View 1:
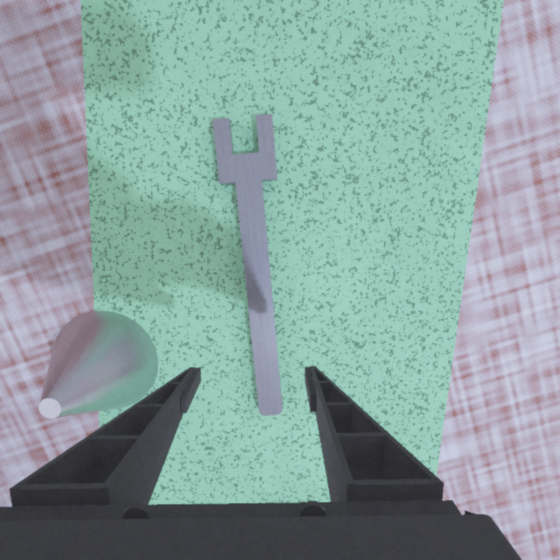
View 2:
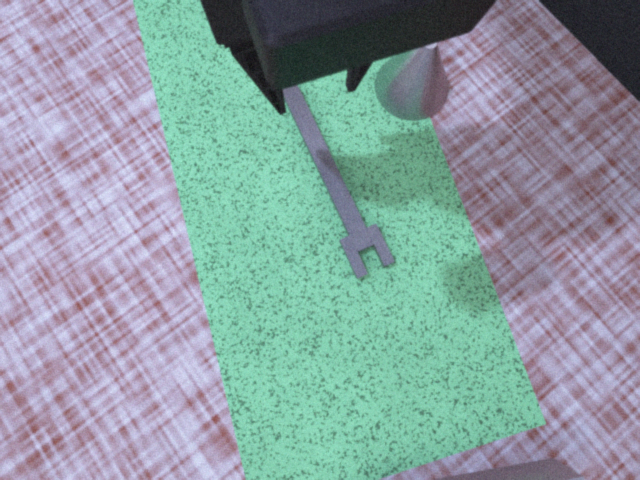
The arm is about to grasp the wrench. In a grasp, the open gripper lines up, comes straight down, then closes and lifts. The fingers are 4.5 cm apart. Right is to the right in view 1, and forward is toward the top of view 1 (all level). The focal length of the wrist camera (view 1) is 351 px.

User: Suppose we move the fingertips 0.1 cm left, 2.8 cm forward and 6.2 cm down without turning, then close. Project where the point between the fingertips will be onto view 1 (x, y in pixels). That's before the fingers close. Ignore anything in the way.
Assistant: [257, 283]

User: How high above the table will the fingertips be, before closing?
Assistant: 0.5 cm

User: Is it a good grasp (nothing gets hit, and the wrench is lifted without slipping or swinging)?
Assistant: Yes

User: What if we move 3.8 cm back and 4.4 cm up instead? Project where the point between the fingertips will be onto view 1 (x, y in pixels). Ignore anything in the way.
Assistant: [246, 538]
